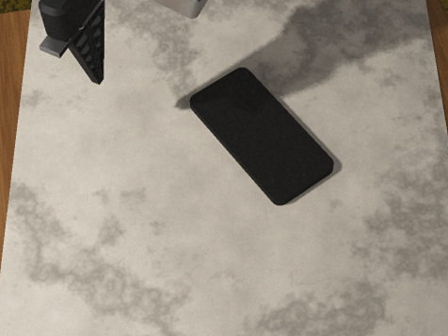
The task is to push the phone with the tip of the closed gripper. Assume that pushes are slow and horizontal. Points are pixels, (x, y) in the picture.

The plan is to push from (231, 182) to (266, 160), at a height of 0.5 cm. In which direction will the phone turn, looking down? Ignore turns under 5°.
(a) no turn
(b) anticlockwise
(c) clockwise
b

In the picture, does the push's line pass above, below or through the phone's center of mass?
Below it

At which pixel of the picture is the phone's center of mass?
(260, 133)

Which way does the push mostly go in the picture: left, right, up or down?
right
